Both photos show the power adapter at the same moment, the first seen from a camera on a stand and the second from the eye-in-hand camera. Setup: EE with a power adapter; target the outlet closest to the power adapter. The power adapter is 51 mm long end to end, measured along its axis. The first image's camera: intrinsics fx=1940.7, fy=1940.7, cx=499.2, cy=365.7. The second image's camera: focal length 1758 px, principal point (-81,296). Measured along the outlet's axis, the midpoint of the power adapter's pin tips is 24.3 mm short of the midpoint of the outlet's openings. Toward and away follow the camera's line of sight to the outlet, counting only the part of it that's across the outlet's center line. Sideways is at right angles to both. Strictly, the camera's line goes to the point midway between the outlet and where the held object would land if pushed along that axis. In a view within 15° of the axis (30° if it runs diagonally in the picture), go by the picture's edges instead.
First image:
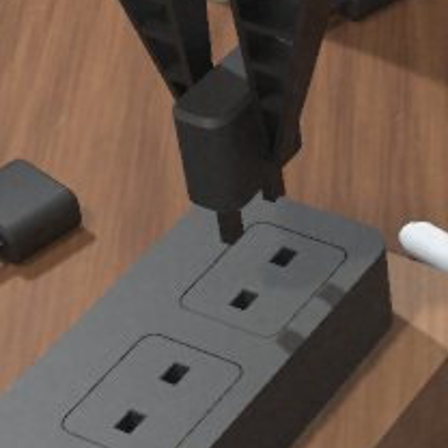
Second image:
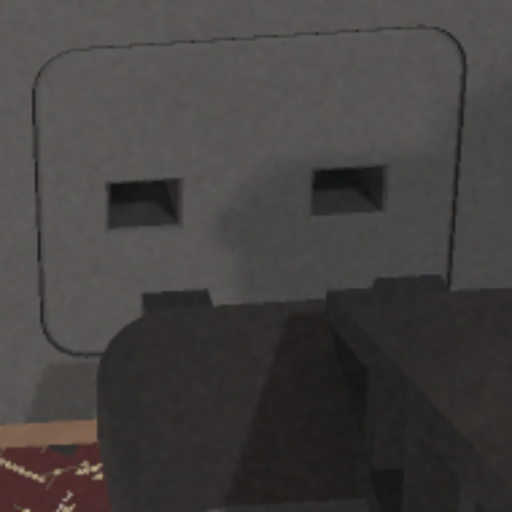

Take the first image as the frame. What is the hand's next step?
It's lined up and straight, so push it straight in.
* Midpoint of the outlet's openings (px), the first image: (264,277)
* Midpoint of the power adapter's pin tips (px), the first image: (254,217)
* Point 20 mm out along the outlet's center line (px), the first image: (256,228)
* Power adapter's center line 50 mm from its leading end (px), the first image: (231,80)
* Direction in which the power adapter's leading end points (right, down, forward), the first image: [0.04, 0.71, 0.70]
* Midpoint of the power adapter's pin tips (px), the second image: (288,300)
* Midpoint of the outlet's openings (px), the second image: (246,199)
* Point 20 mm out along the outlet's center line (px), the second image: (282,279)
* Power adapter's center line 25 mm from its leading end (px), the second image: (348,434)
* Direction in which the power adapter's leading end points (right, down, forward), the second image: [-0.01, -0.44, 0.90]
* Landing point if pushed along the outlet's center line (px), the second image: (244,199)
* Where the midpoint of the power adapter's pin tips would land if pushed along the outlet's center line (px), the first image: (263,278)
